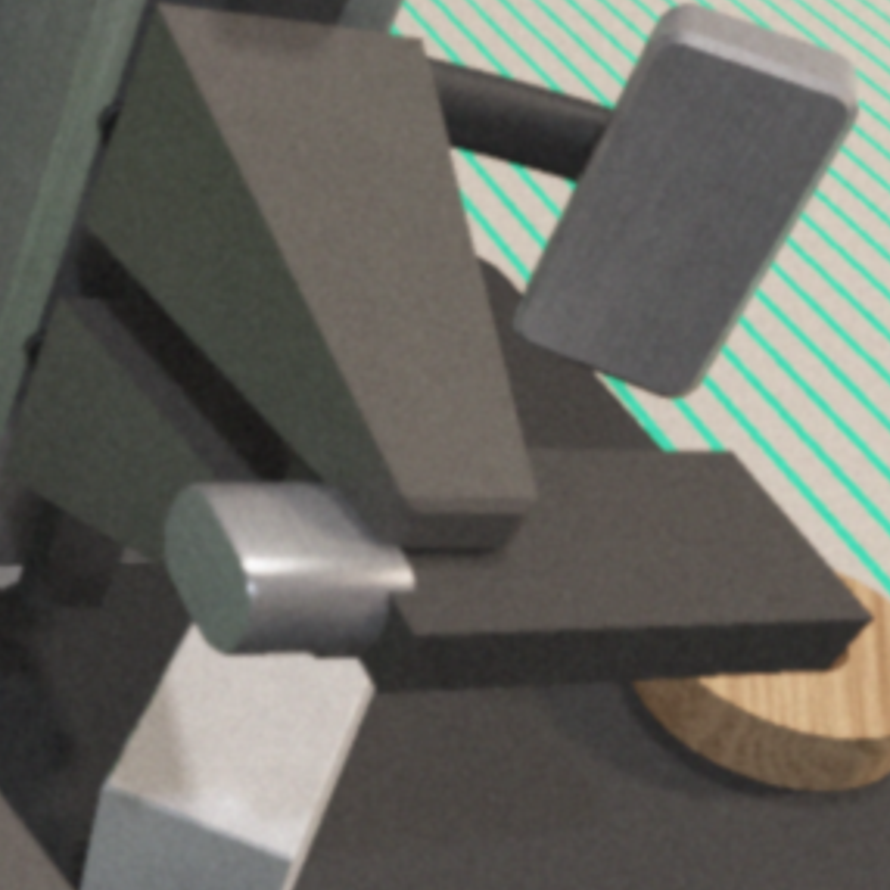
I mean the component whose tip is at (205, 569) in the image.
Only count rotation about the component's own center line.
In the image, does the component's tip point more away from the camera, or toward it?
toward
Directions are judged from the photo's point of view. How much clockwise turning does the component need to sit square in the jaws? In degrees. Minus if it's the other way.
-5
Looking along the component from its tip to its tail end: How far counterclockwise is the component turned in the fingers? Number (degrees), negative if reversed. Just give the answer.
-5
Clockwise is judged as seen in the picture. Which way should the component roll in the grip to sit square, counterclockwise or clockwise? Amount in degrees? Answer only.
counterclockwise, 5 degrees
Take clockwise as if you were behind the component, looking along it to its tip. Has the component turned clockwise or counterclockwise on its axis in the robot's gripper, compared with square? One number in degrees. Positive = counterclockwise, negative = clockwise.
5
